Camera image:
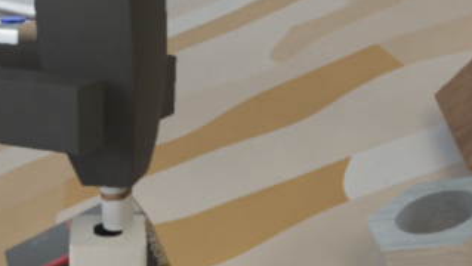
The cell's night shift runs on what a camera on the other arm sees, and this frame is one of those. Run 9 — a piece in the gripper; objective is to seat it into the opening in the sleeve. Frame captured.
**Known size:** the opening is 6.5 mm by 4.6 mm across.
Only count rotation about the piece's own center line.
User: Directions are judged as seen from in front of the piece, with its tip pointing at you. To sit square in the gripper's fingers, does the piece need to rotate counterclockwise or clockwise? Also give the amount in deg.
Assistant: 10° counterclockwise
